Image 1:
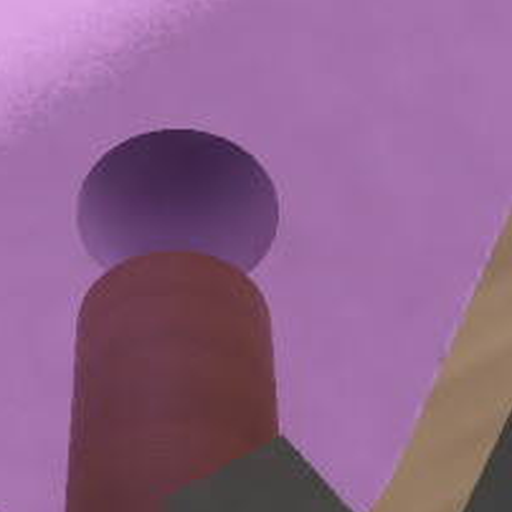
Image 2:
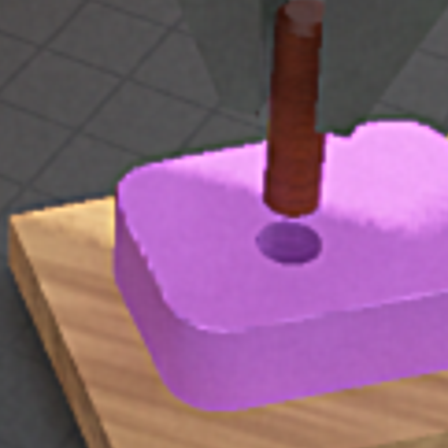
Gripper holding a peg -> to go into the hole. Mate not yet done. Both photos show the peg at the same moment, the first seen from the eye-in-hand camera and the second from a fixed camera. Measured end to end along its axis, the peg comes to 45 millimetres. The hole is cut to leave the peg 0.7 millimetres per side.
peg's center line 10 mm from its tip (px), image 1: (174, 429)
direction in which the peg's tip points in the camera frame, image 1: [-0.01, -0.60, 0.80]
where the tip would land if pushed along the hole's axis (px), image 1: (174, 217)
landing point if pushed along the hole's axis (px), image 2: (287, 242)
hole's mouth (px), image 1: (177, 215)
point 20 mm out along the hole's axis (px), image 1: (177, 435)
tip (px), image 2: (290, 204)
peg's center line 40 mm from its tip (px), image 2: (305, 32)
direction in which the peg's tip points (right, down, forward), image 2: [0.07, 0.83, 0.55]
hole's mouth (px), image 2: (289, 242)
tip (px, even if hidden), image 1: (174, 312)
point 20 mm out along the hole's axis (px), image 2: (295, 160)
